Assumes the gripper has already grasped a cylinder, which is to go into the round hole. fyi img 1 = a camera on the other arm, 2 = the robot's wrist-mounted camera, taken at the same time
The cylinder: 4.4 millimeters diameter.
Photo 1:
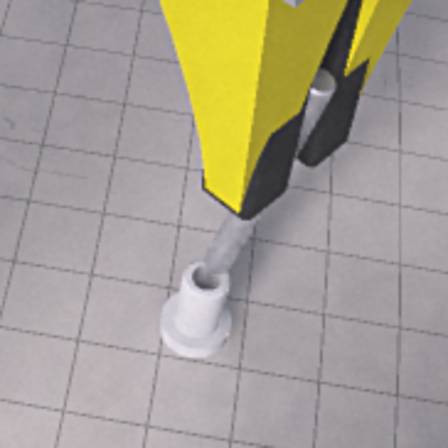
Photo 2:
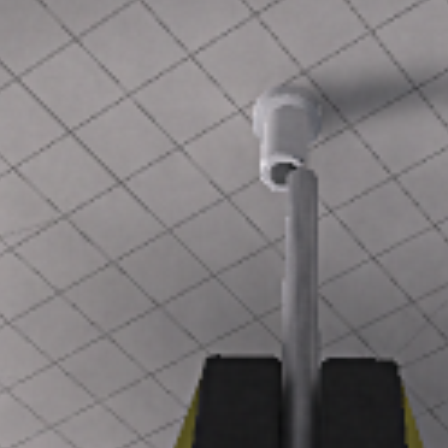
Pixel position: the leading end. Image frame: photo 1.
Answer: (217, 263)

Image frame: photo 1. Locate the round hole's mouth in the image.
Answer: (207, 277)

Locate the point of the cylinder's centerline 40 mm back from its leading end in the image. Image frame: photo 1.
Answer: (302, 111)

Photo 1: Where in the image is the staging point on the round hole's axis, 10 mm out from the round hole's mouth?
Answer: (216, 238)

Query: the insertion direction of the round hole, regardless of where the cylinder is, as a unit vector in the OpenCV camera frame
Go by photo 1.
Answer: [0.05, 0.58, 0.81]

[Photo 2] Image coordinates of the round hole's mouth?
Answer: (284, 174)

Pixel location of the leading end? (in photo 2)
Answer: (302, 176)

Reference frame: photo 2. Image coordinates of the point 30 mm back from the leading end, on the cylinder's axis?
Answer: (300, 395)

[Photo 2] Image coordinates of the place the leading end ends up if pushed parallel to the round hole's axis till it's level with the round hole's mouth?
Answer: (302, 172)

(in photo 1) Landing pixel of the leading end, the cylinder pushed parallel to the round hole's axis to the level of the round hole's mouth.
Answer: (216, 266)

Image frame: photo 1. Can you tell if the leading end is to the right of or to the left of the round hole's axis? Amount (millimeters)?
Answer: right, 0.9 mm

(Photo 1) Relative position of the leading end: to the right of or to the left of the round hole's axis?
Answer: right

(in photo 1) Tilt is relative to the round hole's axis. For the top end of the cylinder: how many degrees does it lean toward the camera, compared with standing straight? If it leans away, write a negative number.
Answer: +4°

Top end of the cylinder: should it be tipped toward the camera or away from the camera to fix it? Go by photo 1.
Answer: away

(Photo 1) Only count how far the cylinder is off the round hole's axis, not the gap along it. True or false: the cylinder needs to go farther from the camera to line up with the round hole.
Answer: False

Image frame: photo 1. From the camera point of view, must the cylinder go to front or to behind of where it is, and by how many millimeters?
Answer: To front, 2.5 mm

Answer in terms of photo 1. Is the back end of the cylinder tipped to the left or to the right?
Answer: right
